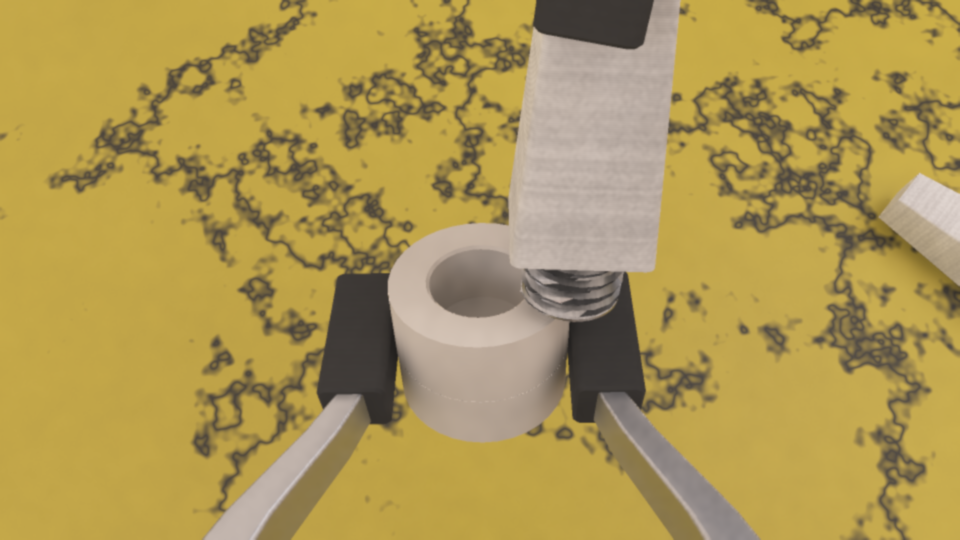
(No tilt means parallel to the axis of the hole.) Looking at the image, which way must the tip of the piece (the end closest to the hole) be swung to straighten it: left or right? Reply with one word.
right

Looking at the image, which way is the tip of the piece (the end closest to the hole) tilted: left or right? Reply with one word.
left

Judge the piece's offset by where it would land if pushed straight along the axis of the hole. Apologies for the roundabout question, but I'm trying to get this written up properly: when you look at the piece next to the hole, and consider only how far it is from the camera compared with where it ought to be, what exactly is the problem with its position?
It's too close to the camera

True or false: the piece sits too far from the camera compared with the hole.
False

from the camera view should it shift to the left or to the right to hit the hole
to the left

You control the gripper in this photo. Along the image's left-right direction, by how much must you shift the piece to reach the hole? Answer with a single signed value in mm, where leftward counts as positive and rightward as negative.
+14.6 mm

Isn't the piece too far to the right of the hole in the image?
Yes

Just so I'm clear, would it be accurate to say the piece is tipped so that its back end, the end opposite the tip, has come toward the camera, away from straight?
No

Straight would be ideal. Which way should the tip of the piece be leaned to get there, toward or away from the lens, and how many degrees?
Away from the lens, 5°

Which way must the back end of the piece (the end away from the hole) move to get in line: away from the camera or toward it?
Toward it
